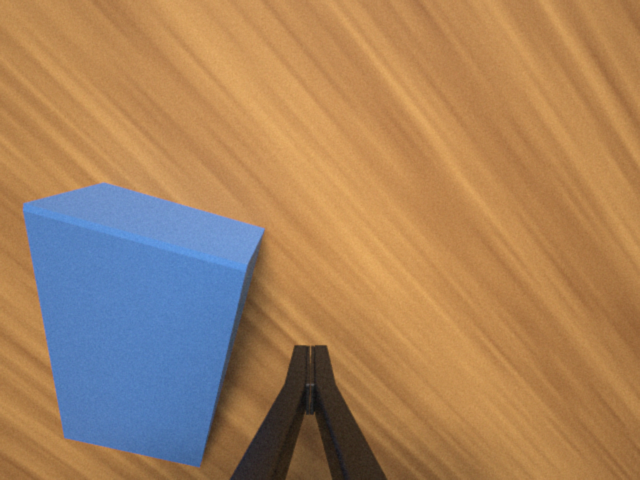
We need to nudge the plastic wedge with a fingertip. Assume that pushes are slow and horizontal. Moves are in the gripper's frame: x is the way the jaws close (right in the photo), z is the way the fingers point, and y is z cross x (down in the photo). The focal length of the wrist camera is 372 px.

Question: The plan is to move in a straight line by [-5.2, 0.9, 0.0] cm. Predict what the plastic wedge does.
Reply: It slides, and turns clockwise by about 30° (seen from above).

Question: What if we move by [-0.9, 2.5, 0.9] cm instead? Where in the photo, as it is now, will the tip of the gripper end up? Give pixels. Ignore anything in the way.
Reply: [287, 397]

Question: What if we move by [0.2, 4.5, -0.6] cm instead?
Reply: [314, 469]
